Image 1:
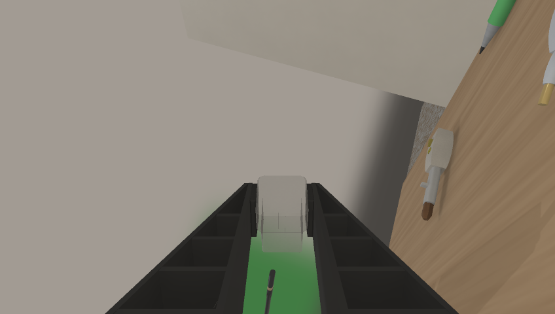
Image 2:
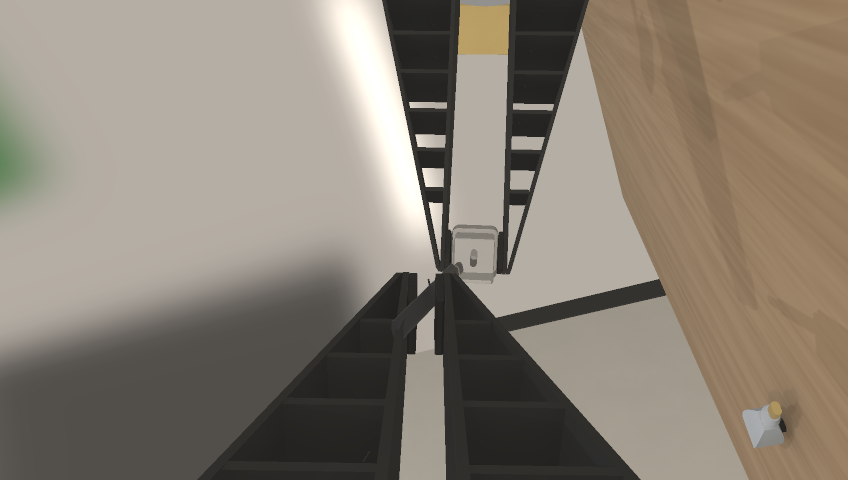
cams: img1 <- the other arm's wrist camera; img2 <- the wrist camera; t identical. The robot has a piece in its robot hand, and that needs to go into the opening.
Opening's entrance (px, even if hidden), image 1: [282, 235]
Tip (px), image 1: [272, 272]
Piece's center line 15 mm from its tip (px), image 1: [269, 293]
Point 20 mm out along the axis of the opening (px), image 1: [282, 264]
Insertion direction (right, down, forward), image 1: [0.00, -0.75, -0.66]
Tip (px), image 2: [459, 267]
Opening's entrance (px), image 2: [473, 261]
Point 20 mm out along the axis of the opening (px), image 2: [472, 274]
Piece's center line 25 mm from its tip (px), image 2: [447, 280]
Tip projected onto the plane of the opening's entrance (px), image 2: [462, 253]
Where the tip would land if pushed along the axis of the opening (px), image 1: [271, 240]
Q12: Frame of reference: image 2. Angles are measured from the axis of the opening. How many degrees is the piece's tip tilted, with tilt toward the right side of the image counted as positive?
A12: 6°
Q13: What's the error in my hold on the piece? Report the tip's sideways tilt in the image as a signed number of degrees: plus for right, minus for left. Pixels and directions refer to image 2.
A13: 6°
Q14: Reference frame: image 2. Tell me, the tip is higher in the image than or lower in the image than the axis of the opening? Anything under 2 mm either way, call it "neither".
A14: Higher
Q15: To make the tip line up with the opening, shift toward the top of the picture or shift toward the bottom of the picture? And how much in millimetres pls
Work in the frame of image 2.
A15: 2.8 mm down
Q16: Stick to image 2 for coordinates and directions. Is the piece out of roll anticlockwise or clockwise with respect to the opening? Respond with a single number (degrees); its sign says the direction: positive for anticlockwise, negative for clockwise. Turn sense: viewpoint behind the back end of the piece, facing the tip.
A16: 14
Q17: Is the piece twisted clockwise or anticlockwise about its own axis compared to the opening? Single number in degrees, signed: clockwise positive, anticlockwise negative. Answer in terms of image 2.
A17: -14
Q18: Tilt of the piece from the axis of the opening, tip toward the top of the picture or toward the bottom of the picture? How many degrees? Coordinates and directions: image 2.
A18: 5° down
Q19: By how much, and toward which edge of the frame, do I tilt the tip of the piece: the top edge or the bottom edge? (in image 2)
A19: 5° toward the top edge
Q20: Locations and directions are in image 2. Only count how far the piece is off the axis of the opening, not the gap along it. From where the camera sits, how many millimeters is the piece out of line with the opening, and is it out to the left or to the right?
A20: 4.1 mm, to the left
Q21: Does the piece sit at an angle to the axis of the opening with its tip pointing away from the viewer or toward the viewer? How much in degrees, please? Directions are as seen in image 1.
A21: 4° away
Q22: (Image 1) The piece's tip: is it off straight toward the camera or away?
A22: Away, by 4°.
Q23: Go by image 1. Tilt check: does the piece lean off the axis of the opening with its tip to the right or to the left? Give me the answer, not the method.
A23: Right
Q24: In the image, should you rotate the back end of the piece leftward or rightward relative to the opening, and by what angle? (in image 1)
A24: Rightward, 6°
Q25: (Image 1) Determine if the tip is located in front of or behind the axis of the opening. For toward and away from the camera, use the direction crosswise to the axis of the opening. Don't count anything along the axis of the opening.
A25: In front
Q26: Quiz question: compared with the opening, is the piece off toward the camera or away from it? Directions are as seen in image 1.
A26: Toward it
